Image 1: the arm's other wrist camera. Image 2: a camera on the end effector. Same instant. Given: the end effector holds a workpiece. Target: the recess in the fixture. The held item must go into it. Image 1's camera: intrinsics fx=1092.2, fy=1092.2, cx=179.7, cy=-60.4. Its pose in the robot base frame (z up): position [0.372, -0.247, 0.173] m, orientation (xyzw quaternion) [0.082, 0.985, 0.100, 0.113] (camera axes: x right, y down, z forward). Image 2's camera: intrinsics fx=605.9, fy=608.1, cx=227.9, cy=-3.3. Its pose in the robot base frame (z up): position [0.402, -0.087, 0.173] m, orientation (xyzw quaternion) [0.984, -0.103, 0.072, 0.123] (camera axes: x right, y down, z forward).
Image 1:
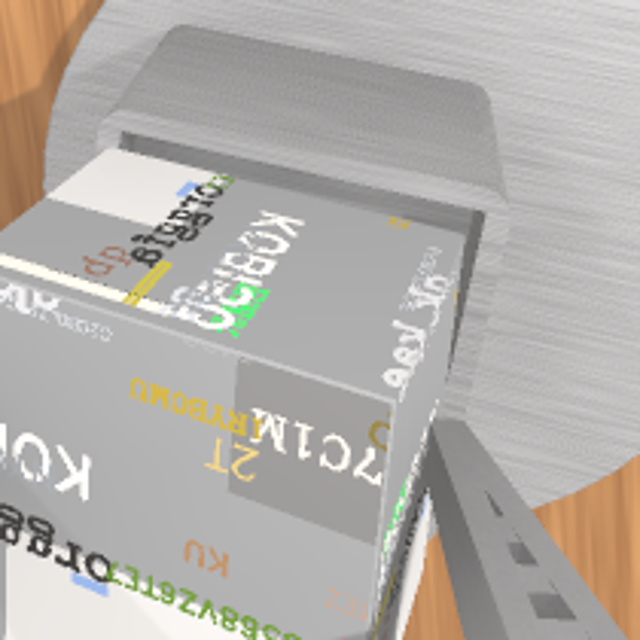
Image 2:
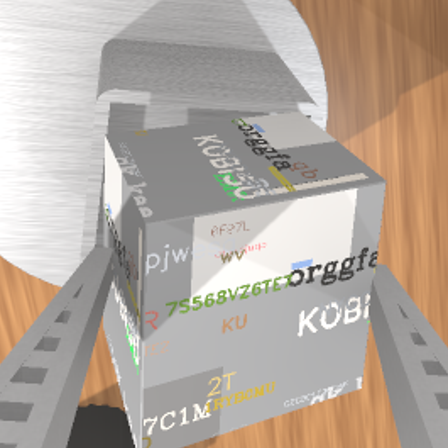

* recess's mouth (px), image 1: (269,331)
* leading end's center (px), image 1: (263,351)
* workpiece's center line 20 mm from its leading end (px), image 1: (201,447)
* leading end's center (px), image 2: (203,215)
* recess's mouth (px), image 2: (200,201)
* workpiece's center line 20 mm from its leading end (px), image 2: (237,269)
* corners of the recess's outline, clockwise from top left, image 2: (110,102), (310,115), (279,288), (90,287)
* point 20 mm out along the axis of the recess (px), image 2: (212,255)
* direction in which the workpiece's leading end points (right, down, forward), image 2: [-0.38, -0.22, 0.90]
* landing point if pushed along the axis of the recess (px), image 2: (201,202)
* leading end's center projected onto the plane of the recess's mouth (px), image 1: (268,329)
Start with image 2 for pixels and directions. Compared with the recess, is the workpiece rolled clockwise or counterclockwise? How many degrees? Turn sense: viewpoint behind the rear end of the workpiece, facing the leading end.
5° counterclockwise
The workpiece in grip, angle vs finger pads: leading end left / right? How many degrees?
23° left
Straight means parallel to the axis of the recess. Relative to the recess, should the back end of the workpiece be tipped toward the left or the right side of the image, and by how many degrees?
Toward the left side, 12 degrees
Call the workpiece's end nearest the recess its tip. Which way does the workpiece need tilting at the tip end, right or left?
Right
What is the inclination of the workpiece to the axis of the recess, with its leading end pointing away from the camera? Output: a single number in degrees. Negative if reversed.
-3
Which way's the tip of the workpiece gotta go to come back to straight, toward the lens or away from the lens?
Away
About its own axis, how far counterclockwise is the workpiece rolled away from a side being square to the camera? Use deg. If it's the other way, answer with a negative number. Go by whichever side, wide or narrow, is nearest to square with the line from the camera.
-30
